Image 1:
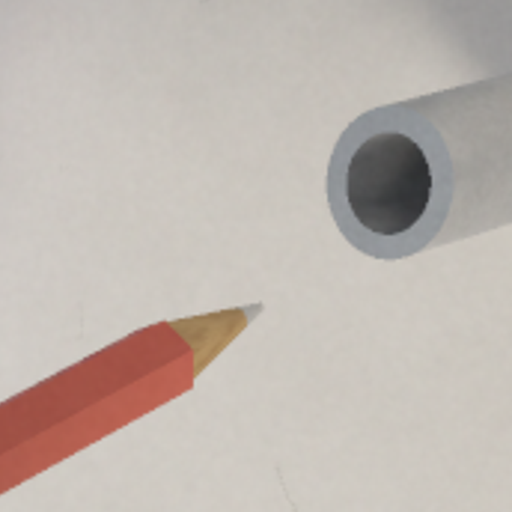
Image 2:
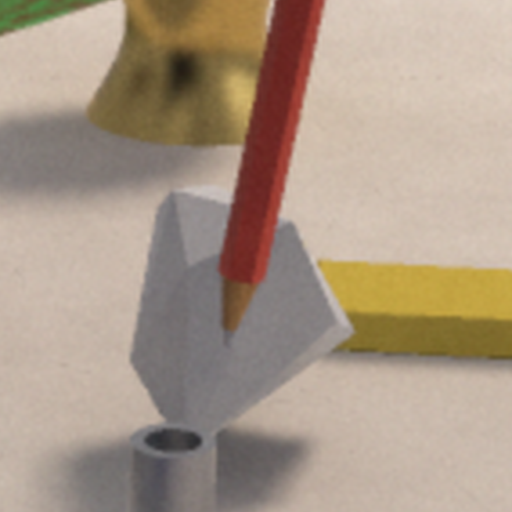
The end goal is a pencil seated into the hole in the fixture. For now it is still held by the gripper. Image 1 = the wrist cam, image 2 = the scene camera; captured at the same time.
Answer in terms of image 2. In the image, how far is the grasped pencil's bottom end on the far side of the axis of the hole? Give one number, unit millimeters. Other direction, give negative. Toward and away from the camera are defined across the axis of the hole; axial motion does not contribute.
0
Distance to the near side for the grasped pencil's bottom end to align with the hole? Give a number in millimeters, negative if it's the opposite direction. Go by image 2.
0
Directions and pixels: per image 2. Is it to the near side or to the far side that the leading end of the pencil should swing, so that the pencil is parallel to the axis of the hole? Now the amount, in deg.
0 degrees
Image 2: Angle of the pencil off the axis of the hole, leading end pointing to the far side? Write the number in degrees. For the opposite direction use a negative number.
0
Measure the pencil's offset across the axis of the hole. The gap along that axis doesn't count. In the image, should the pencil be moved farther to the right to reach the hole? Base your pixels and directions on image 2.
No
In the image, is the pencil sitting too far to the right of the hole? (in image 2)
Yes
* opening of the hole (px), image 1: (387, 184)
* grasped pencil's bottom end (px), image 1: (261, 306)
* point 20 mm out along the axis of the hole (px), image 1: (250, 223)
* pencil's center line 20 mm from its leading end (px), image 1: (115, 385)
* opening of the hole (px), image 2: (173, 440)
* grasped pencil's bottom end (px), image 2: (225, 346)
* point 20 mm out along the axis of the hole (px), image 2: (176, 334)
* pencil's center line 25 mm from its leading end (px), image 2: (254, 212)
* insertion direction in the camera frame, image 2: [-0.04, 0.95, 0.30]
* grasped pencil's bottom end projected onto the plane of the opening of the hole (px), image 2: (222, 441)
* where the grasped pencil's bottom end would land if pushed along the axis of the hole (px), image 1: (380, 268)
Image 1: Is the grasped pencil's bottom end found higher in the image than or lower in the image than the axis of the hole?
lower
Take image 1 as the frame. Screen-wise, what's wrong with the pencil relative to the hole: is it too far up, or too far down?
It's too far down on the screen.
